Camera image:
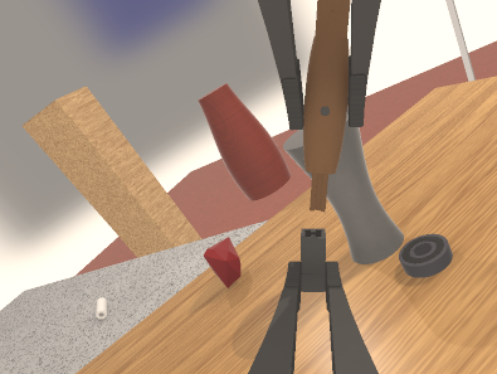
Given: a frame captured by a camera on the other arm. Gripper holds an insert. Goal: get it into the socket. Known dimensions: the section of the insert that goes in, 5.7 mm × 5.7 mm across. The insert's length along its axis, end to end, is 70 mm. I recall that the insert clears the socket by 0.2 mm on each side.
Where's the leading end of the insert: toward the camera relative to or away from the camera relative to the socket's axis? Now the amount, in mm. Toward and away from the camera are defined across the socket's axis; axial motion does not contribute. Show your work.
Tip at [317, 209], socket at [313, 233]
Gap along the axis ≈ 10.1 mm
Pushed straight in, it lands at [317, 234]
Its miss has a component of 0.9 px toward the camera
Scale that way ≈ 1.11 px/mm
Offset = 0.9 / 1.11 = 0.8 mm
Final answer: toward, 0.8 mm

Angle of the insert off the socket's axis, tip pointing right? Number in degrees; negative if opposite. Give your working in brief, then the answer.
Tip at [317, 209]
50 mm back along its center line: [329, 59]
If it were straight, that would be at [318, 59]
The difference has a component of 11.2 px right
At about 3.15 px/mm, that's 11.2 / 3.15 = 3.6 mm
Its back end leans asin(3.6 / 50) = 4° that way, so its tip points left
Final answer: -4

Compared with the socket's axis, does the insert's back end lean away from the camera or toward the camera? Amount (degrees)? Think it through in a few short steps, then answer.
If it were straight, the insert would be seen about 69° from end-on
It's seen about 74° from end-on
Its back end leans 74 - 69 = 5° away from the camera, so its tip points toward the camera
Final answer: away, 5°

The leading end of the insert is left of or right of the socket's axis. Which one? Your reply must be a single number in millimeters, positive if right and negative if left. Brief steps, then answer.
Tip at [317, 209], socket at [313, 233]
Gap along the axis ≈ 10.1 mm
Pushed straight in, it lands at [317, 234]
Its miss has a component of 4.3 px right
Scale that way ≈ 2.61 px/mm
Offset = 4.3 / 2.61 = 1.6 mm
Final answer: 1.6

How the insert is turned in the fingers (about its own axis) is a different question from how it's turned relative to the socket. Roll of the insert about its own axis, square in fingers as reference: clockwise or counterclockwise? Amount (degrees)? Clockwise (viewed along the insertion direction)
Unclear from this view: probably between 11° clockwise and 28° counterclockwise. A closer look or another angle would help.
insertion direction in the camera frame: [0.00, 0.89, 0.46]
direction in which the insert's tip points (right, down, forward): [-0.07, 0.93, 0.37]
